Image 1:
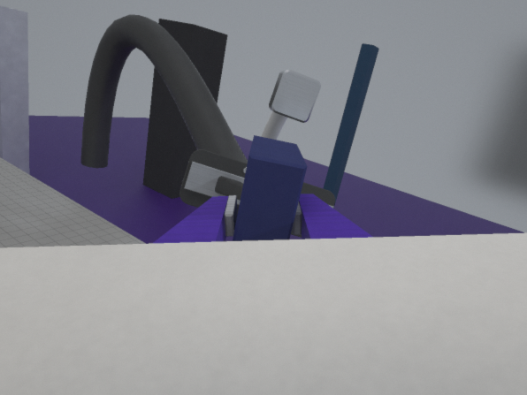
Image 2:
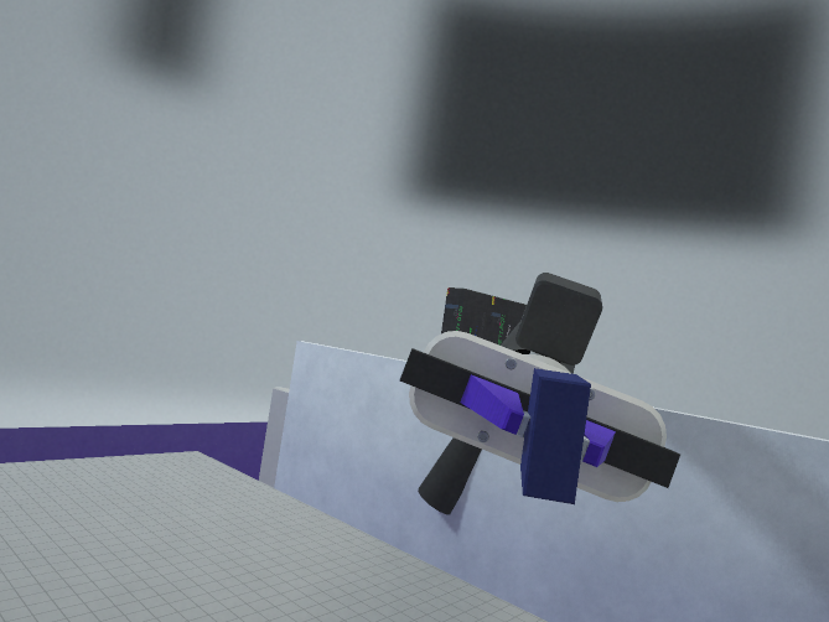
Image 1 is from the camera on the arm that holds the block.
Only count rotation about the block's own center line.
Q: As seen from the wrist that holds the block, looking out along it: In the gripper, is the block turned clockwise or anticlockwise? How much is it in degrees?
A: Clockwise, 13°
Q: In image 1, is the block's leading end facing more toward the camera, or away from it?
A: Away
